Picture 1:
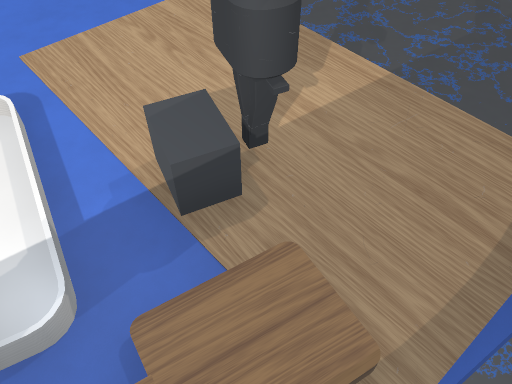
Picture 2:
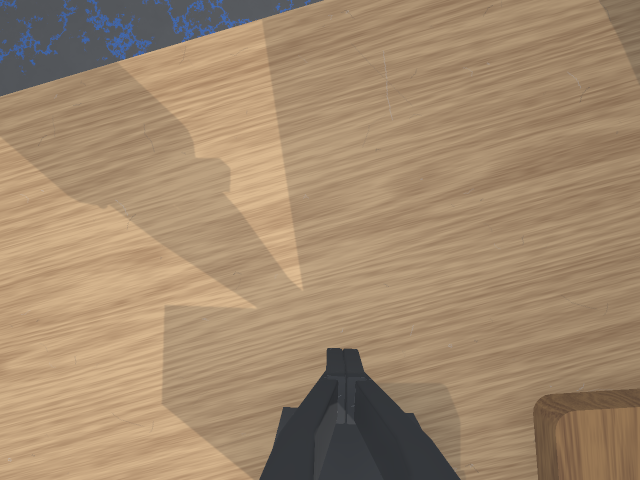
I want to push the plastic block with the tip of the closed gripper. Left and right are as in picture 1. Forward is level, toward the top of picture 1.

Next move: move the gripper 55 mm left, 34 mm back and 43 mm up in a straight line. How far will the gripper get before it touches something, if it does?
About 27 mm
